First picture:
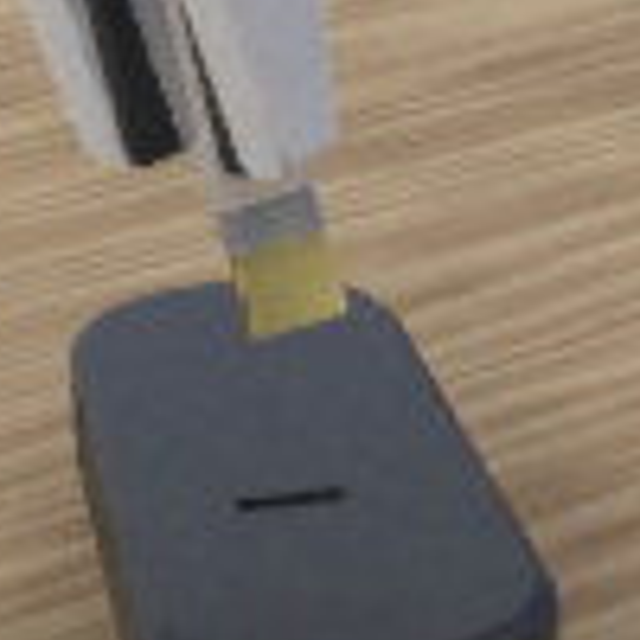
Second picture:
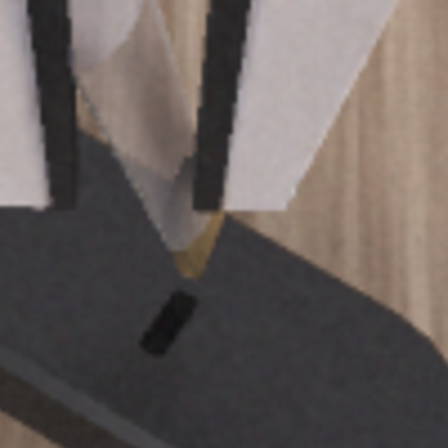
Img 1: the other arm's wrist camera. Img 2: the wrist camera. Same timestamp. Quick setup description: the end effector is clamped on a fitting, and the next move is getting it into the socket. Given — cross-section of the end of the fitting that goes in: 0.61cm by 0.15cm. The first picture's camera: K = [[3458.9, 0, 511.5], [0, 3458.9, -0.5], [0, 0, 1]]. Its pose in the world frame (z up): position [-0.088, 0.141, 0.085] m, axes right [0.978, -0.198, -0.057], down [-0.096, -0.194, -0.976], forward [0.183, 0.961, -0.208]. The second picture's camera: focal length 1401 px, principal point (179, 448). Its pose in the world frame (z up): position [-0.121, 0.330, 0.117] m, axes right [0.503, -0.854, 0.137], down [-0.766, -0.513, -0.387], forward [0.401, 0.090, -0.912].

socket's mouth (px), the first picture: (292, 499)
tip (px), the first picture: (302, 325)
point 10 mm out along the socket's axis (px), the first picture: (280, 347)
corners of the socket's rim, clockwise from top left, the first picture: (234, 499), (344, 486), (349, 498), (239, 512)
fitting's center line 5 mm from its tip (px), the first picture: (278, 248)
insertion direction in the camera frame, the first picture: [0.06, 0.98, 0.21]
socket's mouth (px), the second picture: (169, 322)
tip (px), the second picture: (203, 246)
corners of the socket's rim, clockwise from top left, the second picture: (177, 286), (201, 300), (160, 359), (136, 345)
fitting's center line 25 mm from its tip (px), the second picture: (120, 49)
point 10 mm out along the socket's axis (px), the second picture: (185, 263)
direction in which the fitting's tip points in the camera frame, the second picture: [0.23, 0.37, 0.90]
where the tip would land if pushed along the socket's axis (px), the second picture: (183, 314)
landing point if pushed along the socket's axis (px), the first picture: (314, 499)
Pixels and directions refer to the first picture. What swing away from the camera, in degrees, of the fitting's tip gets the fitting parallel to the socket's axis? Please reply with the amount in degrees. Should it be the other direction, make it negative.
16.5
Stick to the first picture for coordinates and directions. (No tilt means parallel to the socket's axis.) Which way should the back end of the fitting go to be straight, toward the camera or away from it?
Toward the camera, by 16.5°.
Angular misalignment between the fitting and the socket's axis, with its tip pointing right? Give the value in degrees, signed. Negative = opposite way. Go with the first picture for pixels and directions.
13.0
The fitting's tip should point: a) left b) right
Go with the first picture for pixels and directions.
a
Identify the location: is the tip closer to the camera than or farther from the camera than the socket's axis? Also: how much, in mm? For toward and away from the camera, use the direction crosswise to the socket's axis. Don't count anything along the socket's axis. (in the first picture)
closer, 0.5 mm
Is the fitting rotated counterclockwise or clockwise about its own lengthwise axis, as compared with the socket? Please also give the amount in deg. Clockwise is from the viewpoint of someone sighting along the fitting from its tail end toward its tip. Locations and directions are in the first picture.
counterclockwise, 10.2°
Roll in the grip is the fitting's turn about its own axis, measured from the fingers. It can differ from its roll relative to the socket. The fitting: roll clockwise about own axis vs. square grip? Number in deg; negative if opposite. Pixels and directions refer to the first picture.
20.4
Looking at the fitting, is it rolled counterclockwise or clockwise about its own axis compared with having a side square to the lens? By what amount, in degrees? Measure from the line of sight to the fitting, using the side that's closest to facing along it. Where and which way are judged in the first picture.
Unclear from this view: somewhere between 8.0° clockwise and 23.0° counterclockwise. A closer look or another angle would help.
